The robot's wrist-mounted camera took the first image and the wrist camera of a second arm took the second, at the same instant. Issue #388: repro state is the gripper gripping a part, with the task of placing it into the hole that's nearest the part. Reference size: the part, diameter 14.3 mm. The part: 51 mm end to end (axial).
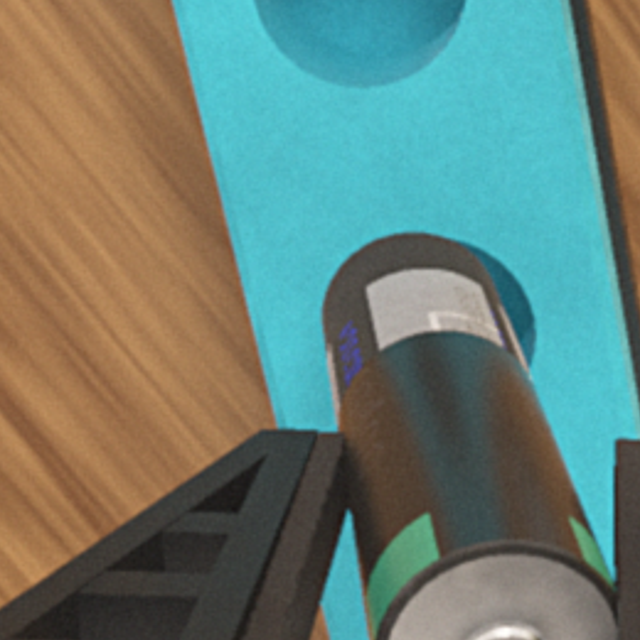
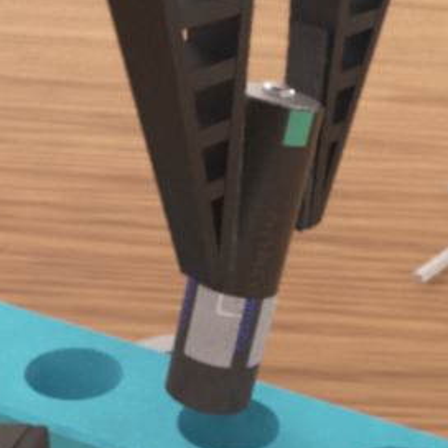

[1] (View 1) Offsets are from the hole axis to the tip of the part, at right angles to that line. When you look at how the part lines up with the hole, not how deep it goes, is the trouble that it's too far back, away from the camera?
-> No
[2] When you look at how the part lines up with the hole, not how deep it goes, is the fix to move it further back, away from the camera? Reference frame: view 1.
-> Yes
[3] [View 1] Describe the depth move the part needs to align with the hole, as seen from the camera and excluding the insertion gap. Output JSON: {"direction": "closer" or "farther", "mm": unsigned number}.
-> {"direction": "farther", "mm": 3.0}
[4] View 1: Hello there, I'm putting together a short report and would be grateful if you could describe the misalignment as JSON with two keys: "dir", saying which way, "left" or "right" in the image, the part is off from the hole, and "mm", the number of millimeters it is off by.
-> {"dir": "left", "mm": 2.4}
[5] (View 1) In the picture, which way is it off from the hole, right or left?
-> left
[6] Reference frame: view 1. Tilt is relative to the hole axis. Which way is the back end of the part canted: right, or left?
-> It's canted right.
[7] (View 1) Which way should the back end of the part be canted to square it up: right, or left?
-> It should be canted left.
